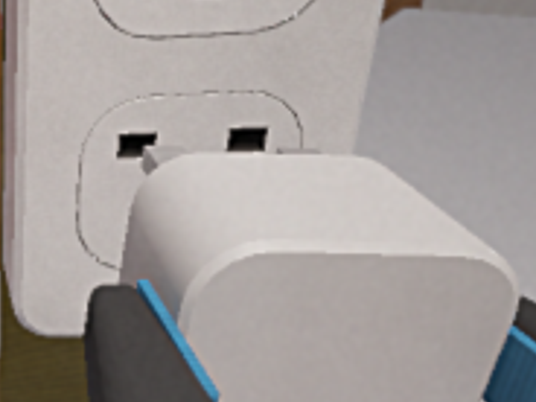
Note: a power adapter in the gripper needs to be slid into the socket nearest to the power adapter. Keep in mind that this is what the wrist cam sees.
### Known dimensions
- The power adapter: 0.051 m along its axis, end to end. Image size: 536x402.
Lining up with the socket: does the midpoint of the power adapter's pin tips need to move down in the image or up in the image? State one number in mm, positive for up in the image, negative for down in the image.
-8

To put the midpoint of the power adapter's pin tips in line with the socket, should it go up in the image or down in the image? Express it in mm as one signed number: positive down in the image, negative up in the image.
8

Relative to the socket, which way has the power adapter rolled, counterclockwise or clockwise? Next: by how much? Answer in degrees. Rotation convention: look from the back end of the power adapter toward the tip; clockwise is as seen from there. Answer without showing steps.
4° clockwise

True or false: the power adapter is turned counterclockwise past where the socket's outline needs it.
False

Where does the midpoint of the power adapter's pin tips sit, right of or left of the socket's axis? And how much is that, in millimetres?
5 mm left

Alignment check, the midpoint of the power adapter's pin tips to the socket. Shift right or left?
right

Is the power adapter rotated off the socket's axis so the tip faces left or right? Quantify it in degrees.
1° right

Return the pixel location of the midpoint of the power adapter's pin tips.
[215, 208]

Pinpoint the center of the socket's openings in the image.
[186, 186]

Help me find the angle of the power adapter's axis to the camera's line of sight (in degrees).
29

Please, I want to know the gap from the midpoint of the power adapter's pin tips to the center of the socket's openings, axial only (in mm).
31

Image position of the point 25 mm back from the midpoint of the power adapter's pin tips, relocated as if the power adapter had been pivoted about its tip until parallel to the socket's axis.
[266, 273]

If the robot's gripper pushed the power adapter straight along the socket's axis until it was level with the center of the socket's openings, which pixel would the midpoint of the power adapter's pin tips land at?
[168, 149]
